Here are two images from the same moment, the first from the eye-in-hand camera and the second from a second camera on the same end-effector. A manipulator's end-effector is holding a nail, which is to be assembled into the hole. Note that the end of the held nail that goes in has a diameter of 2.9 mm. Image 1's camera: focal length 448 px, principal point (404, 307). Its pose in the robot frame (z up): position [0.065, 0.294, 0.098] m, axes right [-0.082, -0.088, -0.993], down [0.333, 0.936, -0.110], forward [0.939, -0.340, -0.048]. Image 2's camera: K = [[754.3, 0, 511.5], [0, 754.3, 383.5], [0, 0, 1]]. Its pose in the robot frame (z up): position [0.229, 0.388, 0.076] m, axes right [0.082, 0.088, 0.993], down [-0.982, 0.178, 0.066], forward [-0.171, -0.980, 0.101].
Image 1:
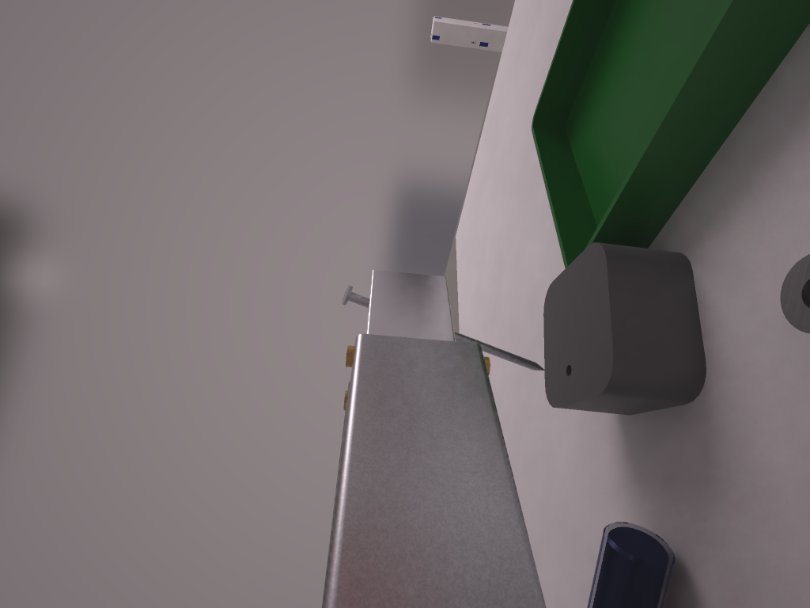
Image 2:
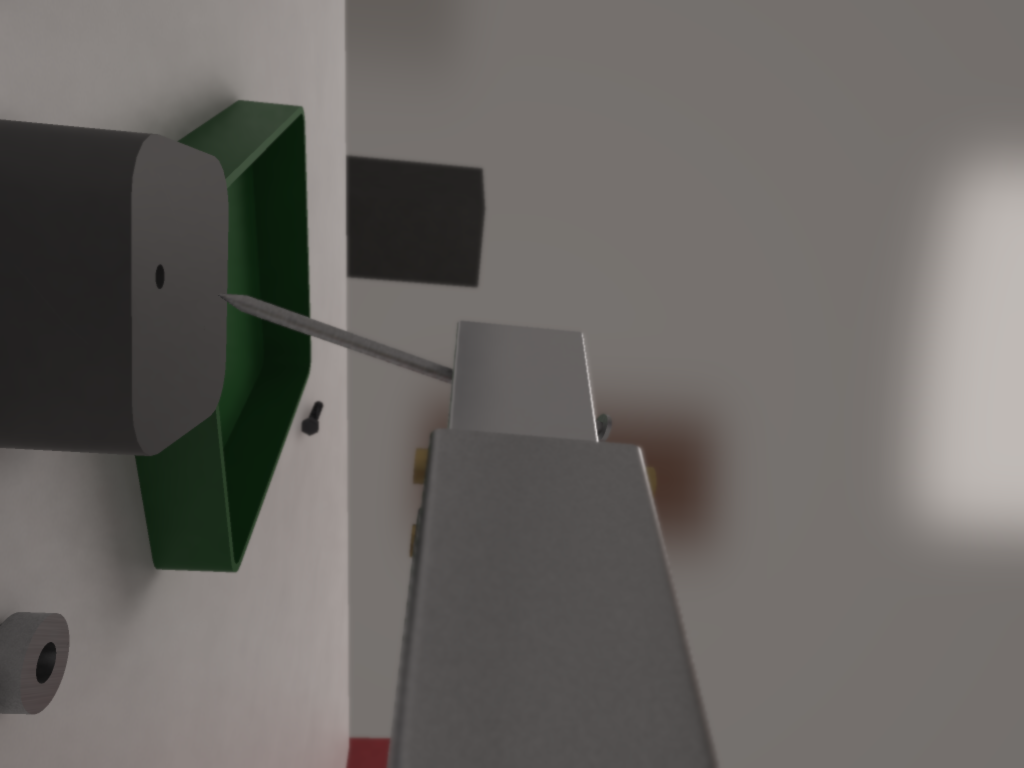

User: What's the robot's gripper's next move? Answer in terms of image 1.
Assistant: Tilt the nail's rear end 13° down in the image and 15° farther from the camera, pivoting on its tip. Shift the nail 0.8 mm up in the image and 2.4 mm farther from the camera. Then slide it straight in.
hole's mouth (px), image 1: (568, 370)
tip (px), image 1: (544, 370)
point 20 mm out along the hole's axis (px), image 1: (514, 364)
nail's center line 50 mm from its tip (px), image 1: (418, 322)
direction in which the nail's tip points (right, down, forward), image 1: [0.90, 0.35, 0.27]
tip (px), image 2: (218, 294)
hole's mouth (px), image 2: (160, 276)
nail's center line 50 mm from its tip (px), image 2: (487, 389)
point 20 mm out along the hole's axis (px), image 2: (281, 286)
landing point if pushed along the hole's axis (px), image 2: (157, 289)
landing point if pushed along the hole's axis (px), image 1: (571, 372)
